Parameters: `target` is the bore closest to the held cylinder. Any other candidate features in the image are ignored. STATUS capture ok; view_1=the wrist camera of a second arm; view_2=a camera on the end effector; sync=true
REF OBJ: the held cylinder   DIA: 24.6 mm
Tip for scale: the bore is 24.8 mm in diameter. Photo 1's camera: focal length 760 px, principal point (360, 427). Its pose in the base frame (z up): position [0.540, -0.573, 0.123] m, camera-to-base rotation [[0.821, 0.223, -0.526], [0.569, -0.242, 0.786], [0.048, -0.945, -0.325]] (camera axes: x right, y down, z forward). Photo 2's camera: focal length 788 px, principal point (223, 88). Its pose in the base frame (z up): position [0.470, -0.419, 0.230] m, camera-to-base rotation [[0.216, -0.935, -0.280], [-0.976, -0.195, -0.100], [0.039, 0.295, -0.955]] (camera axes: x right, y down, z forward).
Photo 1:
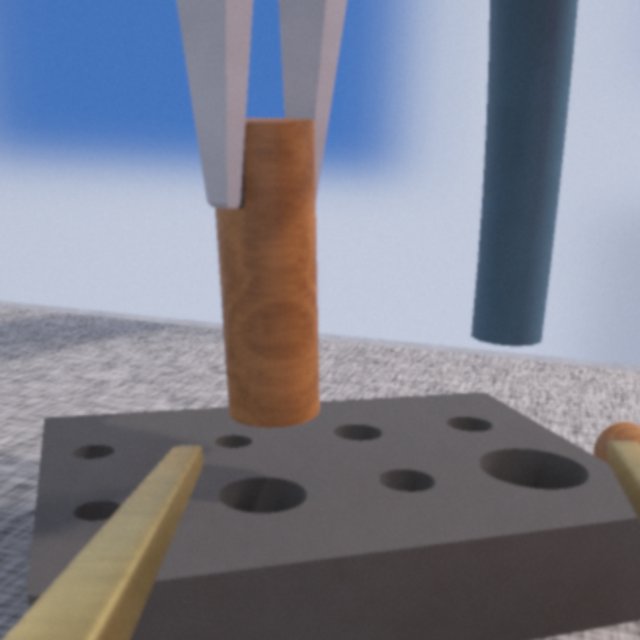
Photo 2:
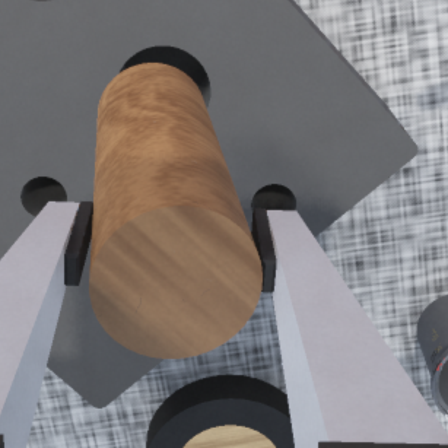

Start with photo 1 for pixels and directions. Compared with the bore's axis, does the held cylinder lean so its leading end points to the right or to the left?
Right

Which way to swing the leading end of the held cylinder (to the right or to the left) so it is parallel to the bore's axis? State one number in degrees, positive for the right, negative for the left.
-2.9

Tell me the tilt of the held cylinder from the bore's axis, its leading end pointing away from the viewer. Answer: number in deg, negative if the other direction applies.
4.6

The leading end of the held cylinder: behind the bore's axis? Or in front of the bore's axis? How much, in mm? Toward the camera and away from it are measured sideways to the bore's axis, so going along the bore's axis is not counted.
0.3 mm behind

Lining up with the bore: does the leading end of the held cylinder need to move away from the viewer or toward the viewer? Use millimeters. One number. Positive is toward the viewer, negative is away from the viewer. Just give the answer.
0.3

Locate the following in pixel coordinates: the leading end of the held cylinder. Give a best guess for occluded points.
(274, 409)

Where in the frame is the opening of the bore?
(263, 494)

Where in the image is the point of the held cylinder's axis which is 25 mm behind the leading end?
(270, 320)

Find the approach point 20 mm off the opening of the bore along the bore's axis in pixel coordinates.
(263, 427)

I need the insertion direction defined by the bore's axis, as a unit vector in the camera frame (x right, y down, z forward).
[-0.05, 0.94, 0.32]

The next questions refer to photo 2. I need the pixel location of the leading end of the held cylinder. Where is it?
(151, 114)

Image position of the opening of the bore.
(163, 91)

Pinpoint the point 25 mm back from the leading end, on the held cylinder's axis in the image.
(158, 156)

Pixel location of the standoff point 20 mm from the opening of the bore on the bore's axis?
(160, 117)

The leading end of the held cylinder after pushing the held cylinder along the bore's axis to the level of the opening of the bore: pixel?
(156, 83)

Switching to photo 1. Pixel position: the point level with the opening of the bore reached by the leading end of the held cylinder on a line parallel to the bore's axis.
(273, 493)

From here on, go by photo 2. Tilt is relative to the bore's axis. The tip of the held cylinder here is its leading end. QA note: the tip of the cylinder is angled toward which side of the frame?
Left
